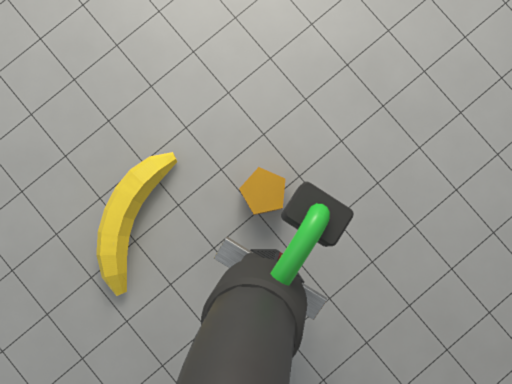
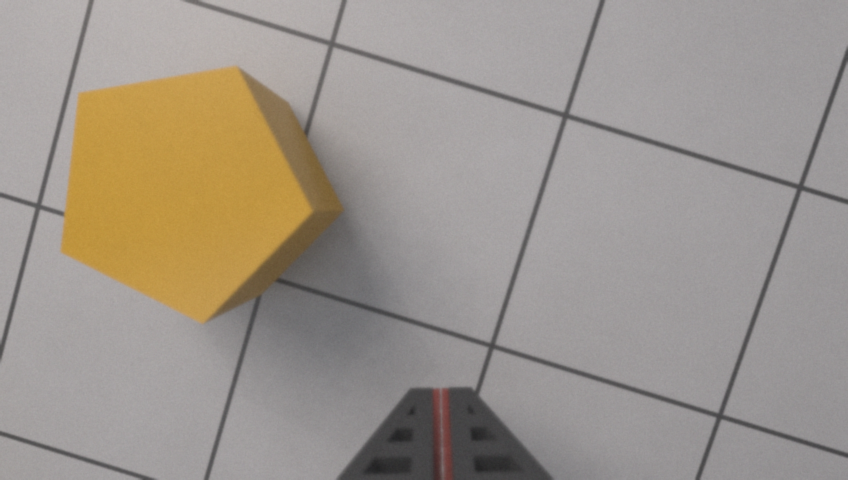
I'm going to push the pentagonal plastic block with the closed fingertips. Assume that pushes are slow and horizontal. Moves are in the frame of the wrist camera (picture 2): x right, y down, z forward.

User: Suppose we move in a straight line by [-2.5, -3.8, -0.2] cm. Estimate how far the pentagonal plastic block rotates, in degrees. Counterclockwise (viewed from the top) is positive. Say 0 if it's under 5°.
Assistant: 14
